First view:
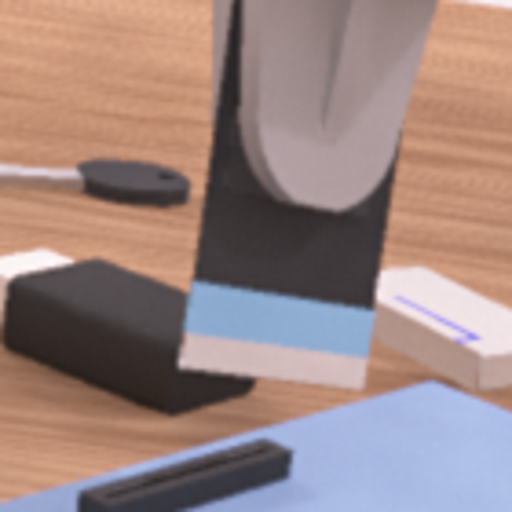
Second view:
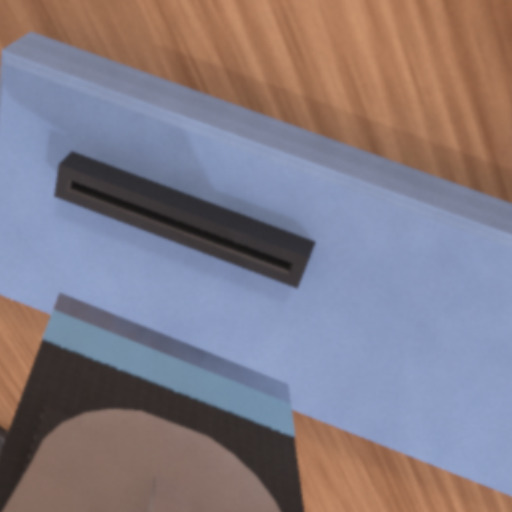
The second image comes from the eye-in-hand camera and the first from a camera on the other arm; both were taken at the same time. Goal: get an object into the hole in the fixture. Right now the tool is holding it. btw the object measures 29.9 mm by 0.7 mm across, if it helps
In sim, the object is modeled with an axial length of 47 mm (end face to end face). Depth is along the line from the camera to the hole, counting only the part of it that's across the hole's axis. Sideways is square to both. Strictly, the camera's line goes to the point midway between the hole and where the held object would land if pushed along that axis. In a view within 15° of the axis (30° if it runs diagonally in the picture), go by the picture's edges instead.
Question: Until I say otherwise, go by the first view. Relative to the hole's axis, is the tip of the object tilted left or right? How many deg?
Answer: 0 deg
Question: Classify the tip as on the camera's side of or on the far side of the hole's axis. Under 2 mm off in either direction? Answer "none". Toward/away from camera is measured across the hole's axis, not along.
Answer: none
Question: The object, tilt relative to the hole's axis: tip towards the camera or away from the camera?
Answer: Towards
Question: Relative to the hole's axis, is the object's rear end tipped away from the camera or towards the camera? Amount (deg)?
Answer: 17 deg away
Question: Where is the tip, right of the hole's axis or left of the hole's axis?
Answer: Right
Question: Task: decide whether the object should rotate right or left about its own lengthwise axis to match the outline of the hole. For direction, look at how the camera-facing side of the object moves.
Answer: Right
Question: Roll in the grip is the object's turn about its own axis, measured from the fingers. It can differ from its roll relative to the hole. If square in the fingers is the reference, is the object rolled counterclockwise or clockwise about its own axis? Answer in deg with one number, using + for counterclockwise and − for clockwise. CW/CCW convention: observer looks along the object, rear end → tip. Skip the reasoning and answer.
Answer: 0
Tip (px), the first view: [274, 378]
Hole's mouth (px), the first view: [190, 469]
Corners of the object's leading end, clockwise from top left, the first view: [182, 367], [355, 388], [359, 389], [186, 367]
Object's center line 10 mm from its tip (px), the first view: [286, 297]
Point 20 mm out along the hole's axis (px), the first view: [210, 317]
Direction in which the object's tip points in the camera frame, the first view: [-0.15, 0.98, 0.14]
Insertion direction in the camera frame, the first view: [-0.14, 0.89, 0.43]
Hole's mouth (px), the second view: [178, 226]
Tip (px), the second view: [176, 341]
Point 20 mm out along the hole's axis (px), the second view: [119, 317]
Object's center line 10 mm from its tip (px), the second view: [171, 391]
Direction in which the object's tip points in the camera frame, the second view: [0.01, -0.45, 0.89]
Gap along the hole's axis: 13.3 mm
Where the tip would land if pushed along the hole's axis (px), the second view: [208, 280]
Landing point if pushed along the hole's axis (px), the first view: [259, 478]
